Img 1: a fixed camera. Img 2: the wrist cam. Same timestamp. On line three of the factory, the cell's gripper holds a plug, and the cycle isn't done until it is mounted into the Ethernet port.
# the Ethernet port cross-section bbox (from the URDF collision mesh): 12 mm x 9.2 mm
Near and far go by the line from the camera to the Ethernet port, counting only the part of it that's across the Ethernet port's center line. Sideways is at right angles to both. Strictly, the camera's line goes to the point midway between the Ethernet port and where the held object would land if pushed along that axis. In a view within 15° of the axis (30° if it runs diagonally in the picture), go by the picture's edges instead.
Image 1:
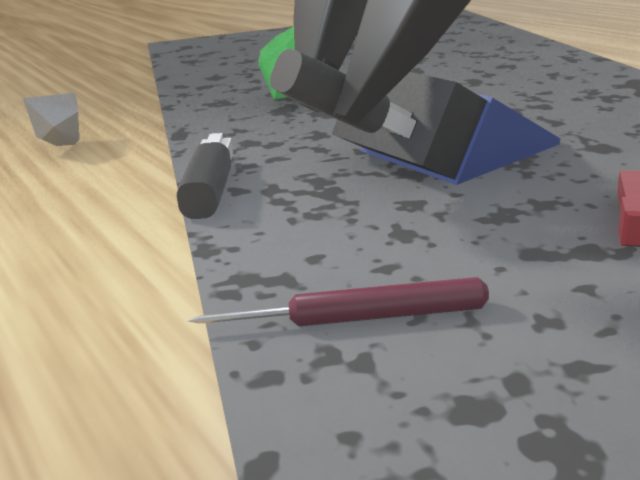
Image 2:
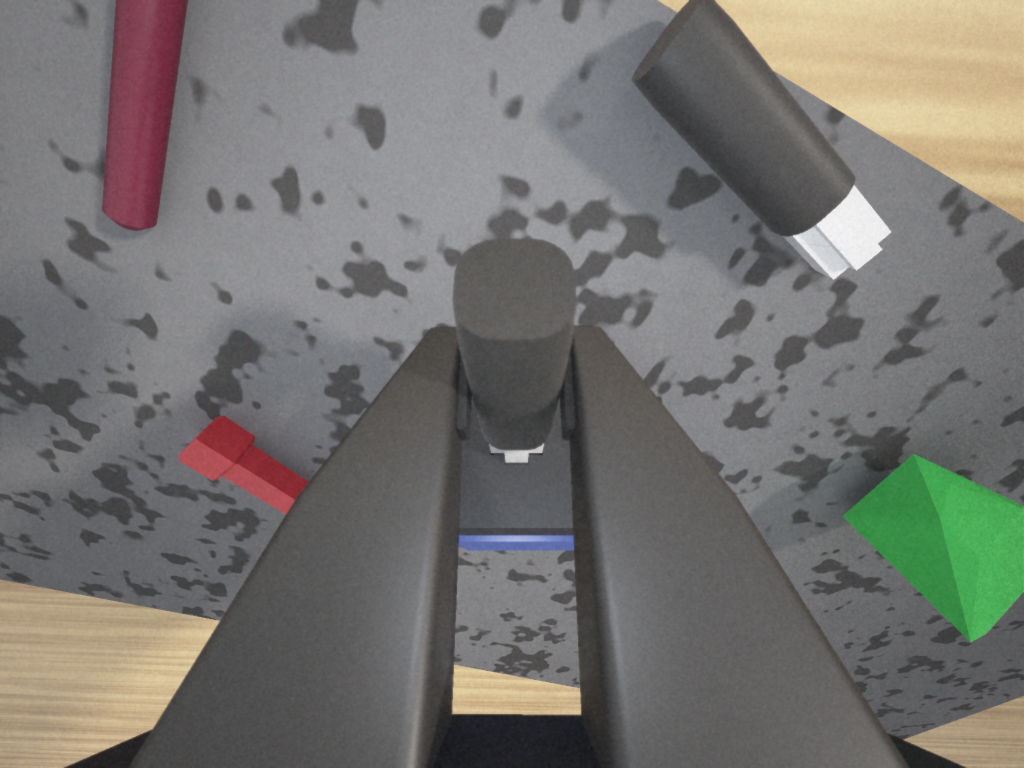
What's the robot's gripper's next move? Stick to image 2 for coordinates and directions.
It's lined up and straight, so push it straight in.
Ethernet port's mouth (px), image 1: x=402, y=126
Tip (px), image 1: x=402, y=126
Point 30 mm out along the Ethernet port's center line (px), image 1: x=344, y=98
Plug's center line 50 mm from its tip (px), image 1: x=299, y=77
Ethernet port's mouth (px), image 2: x=516, y=440
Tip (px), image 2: x=516, y=439
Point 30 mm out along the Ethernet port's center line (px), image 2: x=516, y=386
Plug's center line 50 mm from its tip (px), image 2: x=514, y=316
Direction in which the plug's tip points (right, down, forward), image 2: [0.02, 0.40, 0.92]
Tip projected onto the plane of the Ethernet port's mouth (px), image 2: x=516, y=439
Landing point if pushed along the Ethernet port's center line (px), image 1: x=402, y=126
